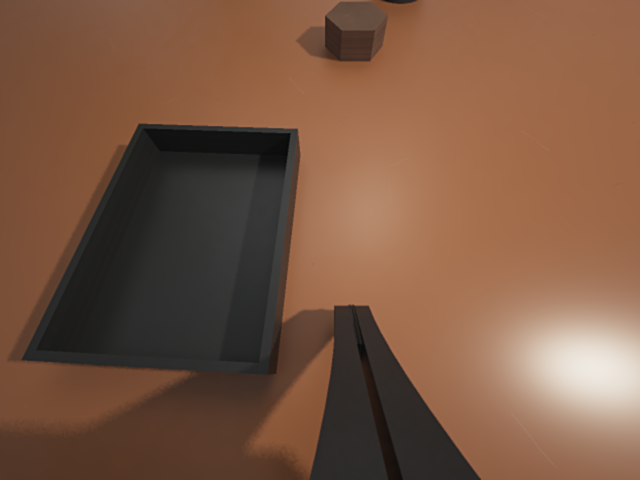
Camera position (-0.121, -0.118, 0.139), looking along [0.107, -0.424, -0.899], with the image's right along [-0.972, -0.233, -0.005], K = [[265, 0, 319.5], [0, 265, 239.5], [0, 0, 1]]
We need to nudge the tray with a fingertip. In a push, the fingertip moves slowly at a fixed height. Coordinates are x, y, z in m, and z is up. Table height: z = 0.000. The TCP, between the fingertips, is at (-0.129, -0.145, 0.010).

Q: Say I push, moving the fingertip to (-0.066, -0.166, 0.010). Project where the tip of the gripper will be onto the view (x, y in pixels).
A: (241, 245)

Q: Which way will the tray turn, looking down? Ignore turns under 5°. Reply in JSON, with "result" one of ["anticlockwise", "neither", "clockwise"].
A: {"result": "neither"}
